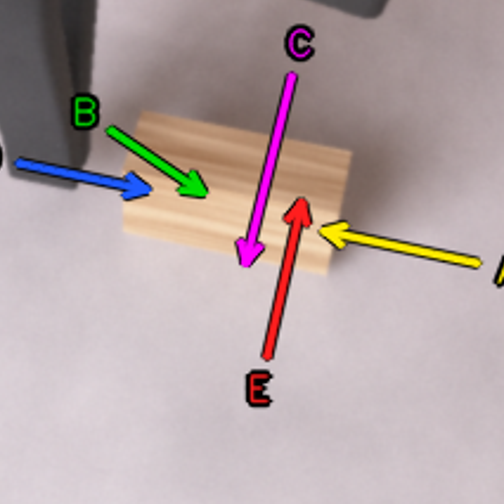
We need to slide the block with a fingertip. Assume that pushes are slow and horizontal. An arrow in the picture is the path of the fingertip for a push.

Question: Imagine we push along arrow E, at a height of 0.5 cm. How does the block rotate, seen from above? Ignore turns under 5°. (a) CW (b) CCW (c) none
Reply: b
